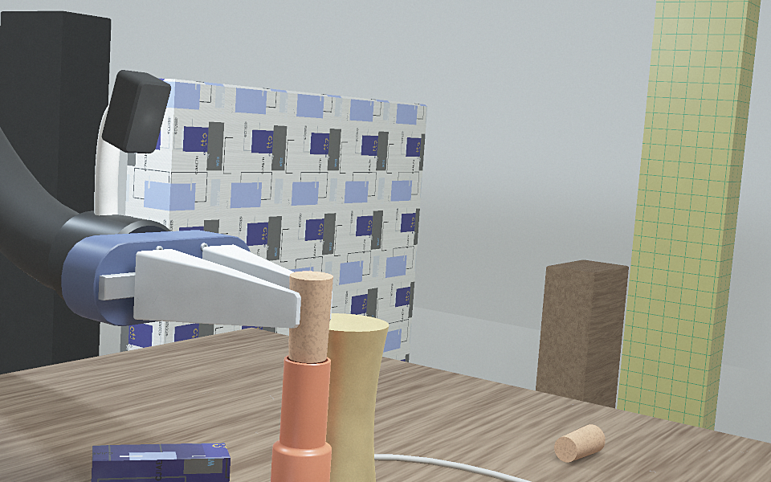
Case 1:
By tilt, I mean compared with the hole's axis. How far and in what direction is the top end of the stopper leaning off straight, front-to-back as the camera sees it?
3° toward the camera
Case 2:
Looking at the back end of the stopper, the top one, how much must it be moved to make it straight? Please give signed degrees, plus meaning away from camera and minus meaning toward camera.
+3°
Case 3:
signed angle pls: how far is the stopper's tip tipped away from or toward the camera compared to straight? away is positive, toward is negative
+3°
